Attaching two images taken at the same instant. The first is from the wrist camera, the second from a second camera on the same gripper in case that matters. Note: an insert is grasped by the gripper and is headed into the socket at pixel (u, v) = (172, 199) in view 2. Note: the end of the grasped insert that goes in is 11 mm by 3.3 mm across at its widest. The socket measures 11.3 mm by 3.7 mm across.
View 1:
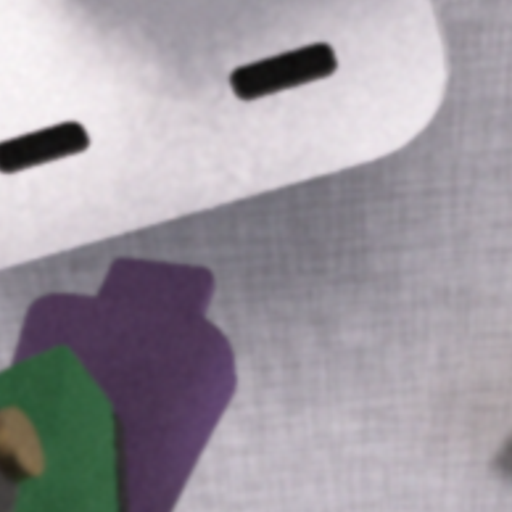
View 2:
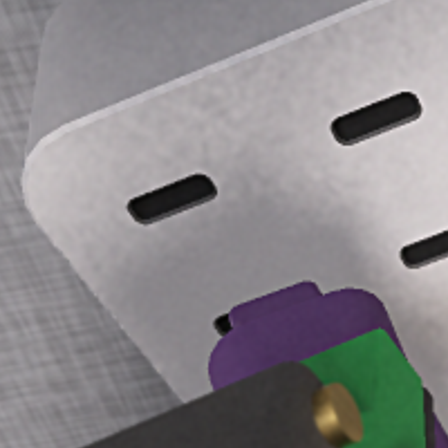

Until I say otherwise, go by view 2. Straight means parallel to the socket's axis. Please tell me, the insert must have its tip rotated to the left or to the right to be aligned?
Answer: To the right.
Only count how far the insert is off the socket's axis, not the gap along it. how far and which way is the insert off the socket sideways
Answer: 12.1 mm right
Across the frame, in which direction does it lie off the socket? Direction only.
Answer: right
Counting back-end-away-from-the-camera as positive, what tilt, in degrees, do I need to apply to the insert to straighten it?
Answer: 8 degrees
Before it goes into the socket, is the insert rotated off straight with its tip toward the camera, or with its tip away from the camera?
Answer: It's rotated with its tip away from the camera.
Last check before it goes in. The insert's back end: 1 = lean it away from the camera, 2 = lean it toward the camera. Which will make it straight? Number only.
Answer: 1
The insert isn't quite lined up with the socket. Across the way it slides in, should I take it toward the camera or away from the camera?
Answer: away
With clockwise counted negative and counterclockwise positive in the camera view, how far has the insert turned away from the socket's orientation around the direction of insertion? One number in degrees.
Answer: -14°
